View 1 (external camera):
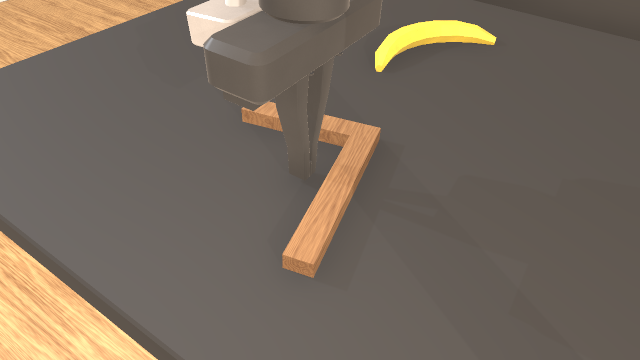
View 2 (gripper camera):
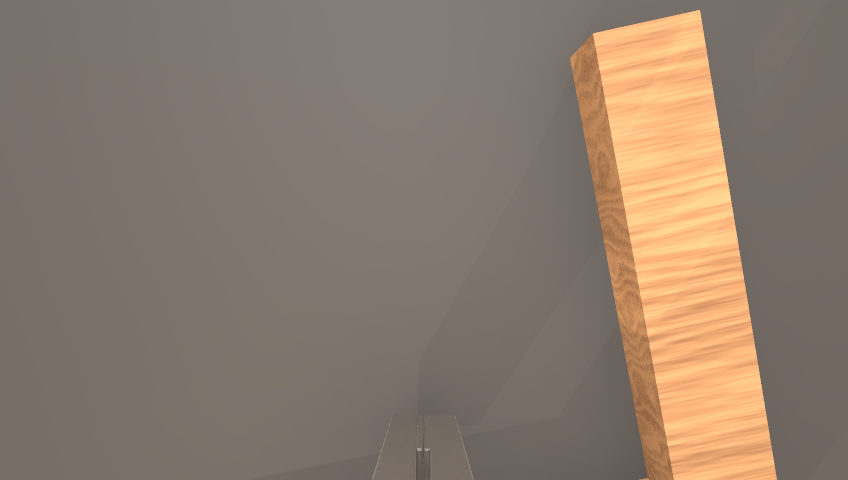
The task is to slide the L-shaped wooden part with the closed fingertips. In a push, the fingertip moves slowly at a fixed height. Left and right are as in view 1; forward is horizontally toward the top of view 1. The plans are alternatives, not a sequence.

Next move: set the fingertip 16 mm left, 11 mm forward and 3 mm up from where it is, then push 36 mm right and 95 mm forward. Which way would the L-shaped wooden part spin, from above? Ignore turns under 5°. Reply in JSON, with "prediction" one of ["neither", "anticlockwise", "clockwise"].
{"prediction": "clockwise"}

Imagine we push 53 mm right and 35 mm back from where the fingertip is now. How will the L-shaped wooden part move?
It slides, and turns counterclockwise by about 10° (seen from above).

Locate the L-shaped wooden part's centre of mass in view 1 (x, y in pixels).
[321, 159]

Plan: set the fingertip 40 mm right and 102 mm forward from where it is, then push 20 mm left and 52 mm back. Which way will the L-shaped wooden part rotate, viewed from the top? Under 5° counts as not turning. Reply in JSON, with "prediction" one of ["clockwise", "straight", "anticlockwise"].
{"prediction": "straight"}

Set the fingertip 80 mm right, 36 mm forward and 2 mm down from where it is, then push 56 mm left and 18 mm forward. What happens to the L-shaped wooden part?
It slides, and turns counterclockwise by about 25° (seen from above).

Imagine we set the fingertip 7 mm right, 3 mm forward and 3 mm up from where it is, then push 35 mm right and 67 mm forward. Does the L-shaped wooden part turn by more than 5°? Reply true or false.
false

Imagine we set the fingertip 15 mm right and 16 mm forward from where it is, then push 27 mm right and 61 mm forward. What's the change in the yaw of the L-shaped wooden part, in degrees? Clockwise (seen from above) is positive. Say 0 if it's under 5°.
0

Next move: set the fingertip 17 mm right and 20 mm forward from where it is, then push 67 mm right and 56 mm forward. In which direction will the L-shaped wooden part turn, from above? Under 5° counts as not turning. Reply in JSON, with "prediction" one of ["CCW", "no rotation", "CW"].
{"prediction": "CW"}

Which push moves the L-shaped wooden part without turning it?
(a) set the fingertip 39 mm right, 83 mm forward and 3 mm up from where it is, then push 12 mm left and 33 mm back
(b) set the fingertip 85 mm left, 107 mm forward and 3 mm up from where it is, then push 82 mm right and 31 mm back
(a)

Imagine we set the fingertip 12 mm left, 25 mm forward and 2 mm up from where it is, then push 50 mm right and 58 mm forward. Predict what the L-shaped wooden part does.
It slides, and turns clockwise by about 15° (seen from above).

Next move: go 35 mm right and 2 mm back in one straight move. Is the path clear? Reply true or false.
false

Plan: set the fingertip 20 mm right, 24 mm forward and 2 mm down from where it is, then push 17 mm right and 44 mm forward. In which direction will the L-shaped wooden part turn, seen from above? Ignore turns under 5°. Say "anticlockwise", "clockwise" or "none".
none

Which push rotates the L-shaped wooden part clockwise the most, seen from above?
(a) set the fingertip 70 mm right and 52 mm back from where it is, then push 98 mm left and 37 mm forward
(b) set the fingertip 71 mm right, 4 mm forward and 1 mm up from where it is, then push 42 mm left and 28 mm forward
(a)
